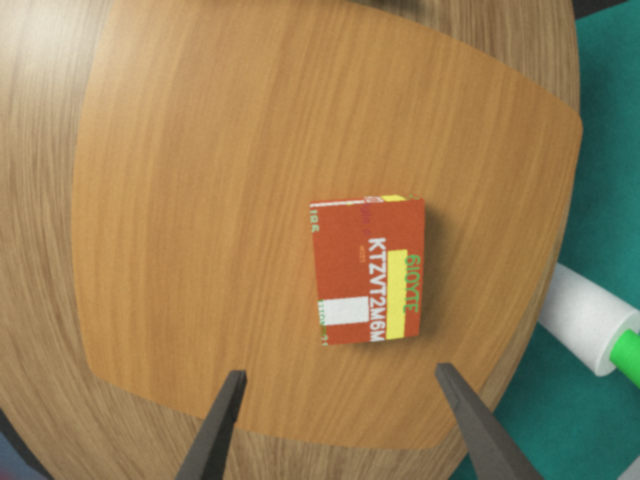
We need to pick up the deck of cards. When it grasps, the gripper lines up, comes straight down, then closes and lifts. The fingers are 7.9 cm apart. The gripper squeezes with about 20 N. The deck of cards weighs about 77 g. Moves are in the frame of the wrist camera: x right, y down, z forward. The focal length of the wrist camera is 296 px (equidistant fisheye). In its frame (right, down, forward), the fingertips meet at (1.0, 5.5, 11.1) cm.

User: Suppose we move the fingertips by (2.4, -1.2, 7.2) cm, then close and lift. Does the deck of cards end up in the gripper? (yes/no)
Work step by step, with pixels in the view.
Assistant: Open fingertips: (309, 308) and (429, 304)
Their height above the table: 0.7 cm
Way in: clear.
The fingers overlap it by 1.0 cm from their tips.
Width at the pads: 6.2 cm
Once gripped, the pads press on it about 5° from head-on.
Weight: about 77 g
Center of mass: (368, 272), 2.5 cm horizontally from the middle of where it's gripped
The pads can hold that.
Answer: yes

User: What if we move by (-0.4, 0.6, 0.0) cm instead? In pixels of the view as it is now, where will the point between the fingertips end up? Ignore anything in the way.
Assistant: (333, 388)

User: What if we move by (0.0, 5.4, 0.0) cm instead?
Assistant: (340, 469)
